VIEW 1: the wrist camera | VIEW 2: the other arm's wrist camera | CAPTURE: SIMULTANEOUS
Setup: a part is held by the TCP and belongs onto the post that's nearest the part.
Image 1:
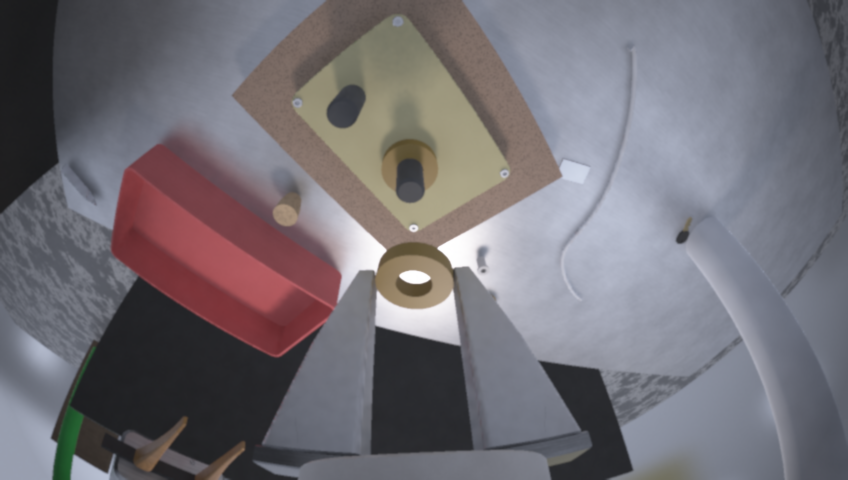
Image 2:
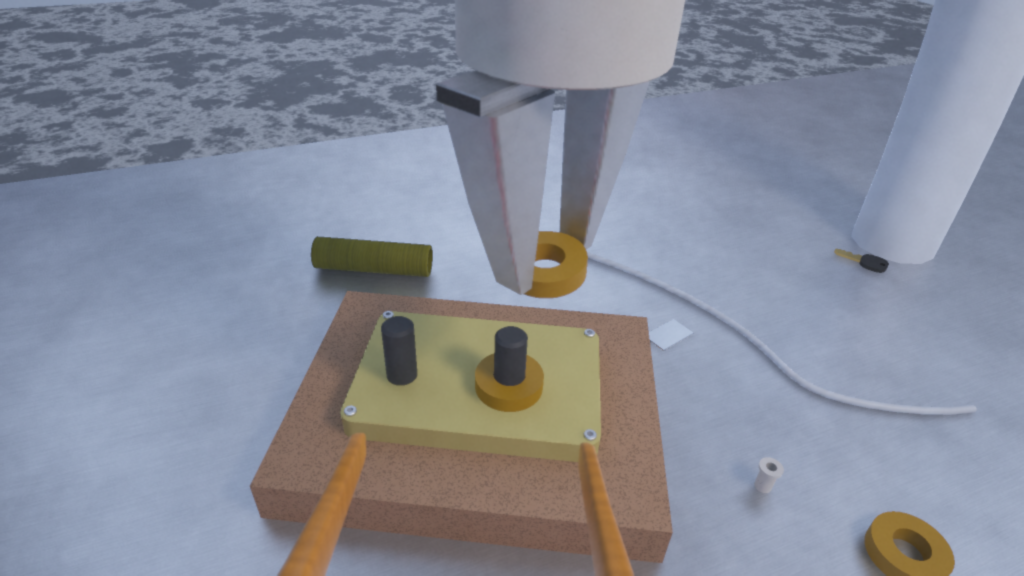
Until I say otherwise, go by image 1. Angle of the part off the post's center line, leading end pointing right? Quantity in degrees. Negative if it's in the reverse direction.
5
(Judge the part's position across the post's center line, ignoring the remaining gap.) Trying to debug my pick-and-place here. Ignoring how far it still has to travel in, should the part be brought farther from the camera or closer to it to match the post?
Closer
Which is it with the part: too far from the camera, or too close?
Too far from the camera, 16 mm.
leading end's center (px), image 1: (415, 270)
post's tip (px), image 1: (410, 192)
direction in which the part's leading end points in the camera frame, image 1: [0.04, -0.62, 0.78]
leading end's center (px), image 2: (545, 271)
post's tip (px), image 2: (511, 334)
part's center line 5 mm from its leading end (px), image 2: (545, 262)
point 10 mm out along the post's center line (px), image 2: (512, 318)
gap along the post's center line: 45 mm
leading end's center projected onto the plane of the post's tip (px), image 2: (539, 348)
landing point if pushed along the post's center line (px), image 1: (413, 216)
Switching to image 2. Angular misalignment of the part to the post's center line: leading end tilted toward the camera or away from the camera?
away
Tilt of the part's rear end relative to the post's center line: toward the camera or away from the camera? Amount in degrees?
toward, 4°
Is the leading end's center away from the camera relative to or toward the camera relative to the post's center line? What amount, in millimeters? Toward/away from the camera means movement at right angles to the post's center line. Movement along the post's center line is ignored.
toward, 9 mm
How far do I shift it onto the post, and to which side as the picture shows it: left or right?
14 mm to the left
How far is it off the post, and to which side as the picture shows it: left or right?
14 mm to the right
